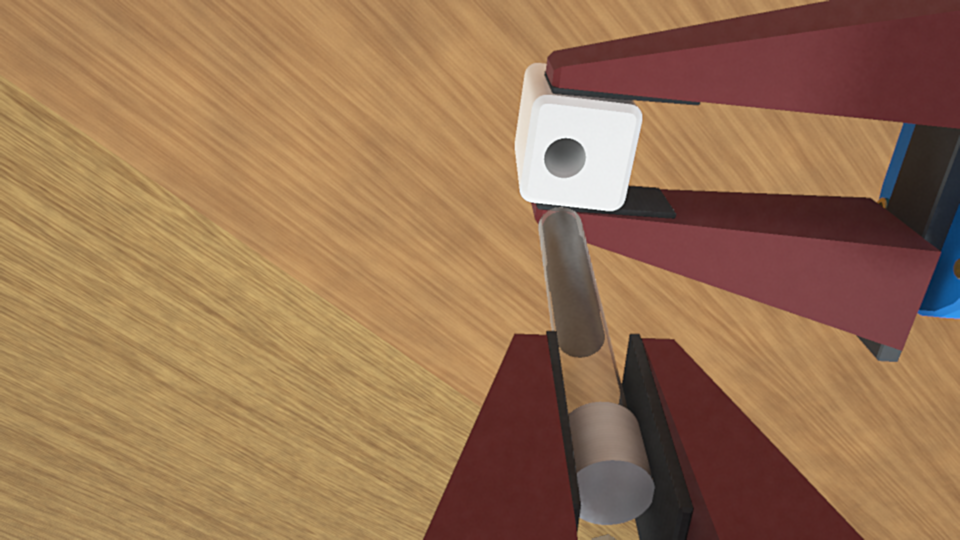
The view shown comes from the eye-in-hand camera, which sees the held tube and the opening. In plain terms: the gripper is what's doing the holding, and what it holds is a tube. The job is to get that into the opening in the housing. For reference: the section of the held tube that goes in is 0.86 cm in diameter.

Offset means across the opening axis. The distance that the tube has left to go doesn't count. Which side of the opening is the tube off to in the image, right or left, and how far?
Left, 4.4 mm

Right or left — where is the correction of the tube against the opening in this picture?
Right

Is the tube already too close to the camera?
No

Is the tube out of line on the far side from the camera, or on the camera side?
On the far side from the camera, 5.5 mm.

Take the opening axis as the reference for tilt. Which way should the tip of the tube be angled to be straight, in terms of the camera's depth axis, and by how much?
Away from the camera, 2°

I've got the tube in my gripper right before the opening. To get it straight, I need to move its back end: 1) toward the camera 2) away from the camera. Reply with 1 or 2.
1

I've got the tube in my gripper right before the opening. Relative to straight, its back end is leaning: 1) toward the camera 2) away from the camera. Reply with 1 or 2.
2
